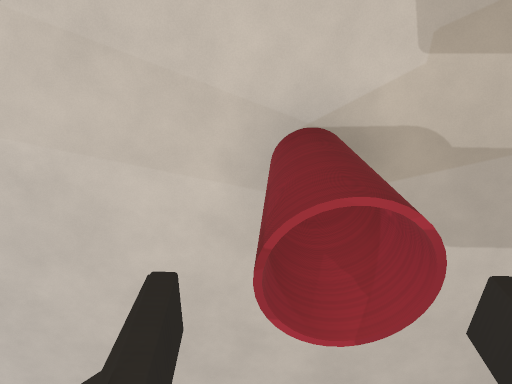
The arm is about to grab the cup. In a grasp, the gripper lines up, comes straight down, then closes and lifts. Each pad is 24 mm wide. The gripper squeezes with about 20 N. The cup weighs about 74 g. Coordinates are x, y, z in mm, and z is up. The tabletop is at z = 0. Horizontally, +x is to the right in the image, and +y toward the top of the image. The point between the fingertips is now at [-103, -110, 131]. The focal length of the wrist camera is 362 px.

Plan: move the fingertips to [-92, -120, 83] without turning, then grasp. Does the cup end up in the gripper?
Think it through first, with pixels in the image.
Open fingertips: [227, 241] and [438, 244]
Their height above the table: 83 mm
Way in: clear.
The fingers overlap it by 30 mm from their tips.
Width at the pads: 72 mm
Once gripped, the pads press on it head-on.
Weight: about 74 g
Center of mass: [323, 206], 4 mm horizontally from the middle of where it's gripped
The pads can hold that.
Answer: Yes.

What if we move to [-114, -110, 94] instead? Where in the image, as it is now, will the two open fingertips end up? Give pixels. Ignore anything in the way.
[171, 237] and [403, 240]

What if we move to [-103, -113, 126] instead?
[184, 296] and [465, 300]

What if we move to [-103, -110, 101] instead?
[194, 248] and [435, 251]

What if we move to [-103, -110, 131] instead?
[182, 302] and [477, 306]

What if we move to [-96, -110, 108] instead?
[210, 258] and [462, 262]

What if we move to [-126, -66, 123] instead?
[95, 168] and [427, 174]
